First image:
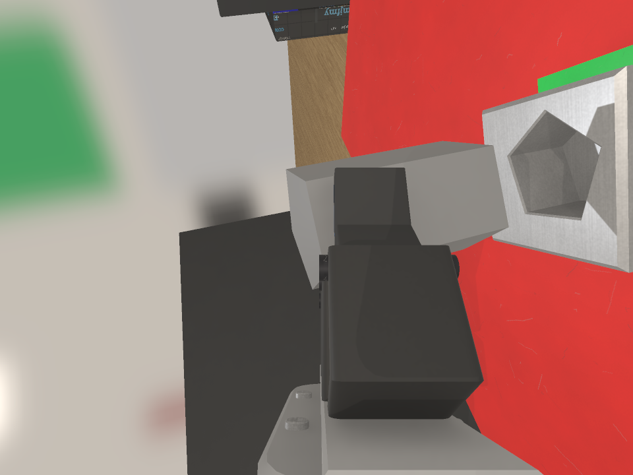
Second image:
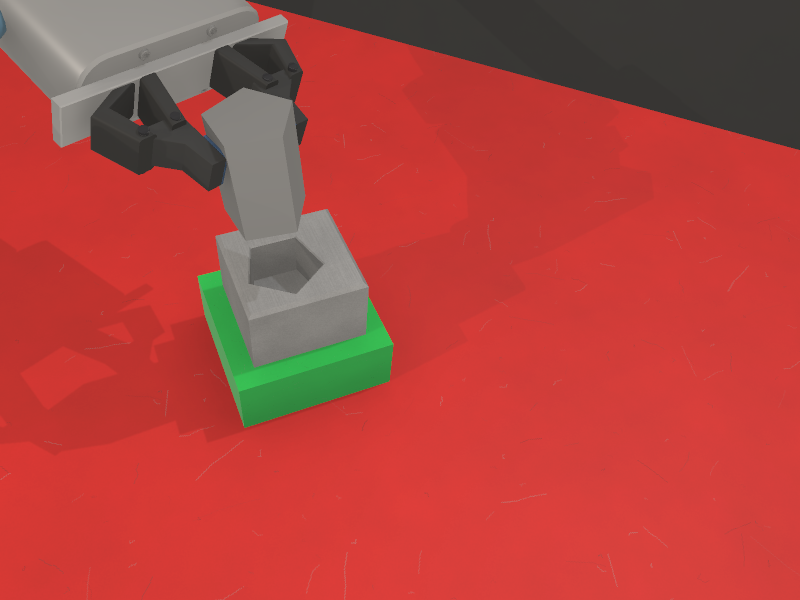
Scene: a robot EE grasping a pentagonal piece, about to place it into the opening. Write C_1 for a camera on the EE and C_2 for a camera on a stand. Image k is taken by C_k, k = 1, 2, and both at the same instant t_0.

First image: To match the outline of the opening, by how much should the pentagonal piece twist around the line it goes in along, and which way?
Clockwise, 26°.
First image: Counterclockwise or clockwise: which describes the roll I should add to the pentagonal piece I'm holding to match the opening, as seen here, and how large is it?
Clockwise, 26°.
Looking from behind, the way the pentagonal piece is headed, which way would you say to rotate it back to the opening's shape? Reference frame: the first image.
Clockwise.
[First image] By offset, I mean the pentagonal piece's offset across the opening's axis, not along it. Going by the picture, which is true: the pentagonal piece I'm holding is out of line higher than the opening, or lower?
lower
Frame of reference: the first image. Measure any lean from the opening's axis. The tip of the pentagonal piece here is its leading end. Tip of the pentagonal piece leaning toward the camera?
No
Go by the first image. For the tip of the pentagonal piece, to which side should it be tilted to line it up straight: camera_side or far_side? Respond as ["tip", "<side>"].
["tip", "camera_side"]
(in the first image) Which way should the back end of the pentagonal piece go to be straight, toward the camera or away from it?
Away from the camera, by 5°.
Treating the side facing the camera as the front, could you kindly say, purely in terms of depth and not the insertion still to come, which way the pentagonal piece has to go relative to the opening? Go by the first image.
Toward the back
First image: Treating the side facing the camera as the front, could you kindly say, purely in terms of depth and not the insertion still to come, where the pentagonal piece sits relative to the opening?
In front of it
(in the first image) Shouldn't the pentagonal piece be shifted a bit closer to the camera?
No
